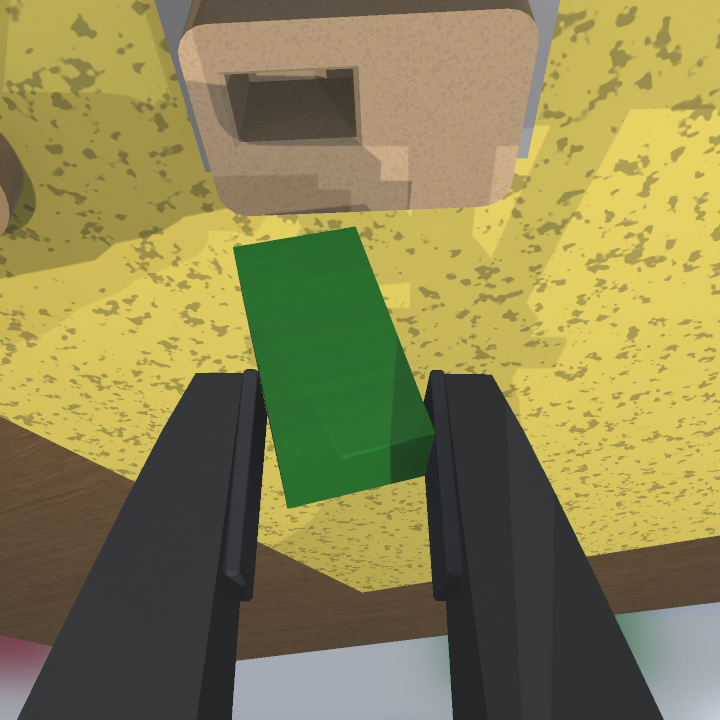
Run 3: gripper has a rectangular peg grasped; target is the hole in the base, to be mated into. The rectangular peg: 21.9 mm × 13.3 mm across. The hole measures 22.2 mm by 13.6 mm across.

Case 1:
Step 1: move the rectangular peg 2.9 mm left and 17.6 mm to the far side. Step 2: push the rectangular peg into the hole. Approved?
No. That move goes the wrong way. Tilt the rectangular peg's rear end 14 deg left and 3 deg to the far side, pivoting on its tip. Twist it 4 deg counterclockwise, as seen from its rear end. Shift the rectangular peg 2.9 mm left and 17.6 mm to the near side. Then slide it straight in.

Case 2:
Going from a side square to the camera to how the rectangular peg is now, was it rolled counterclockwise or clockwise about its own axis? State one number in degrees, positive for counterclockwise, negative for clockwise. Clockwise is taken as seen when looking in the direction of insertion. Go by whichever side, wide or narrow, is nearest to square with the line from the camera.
-8
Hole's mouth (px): (293, 110)
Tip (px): (297, 263)
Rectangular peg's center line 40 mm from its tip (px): (352, 451)
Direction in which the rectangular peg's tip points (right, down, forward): [-0.26, -0.78, 0.57]
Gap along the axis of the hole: 20.5 mm
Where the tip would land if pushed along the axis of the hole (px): (302, 189)
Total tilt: 15 deg
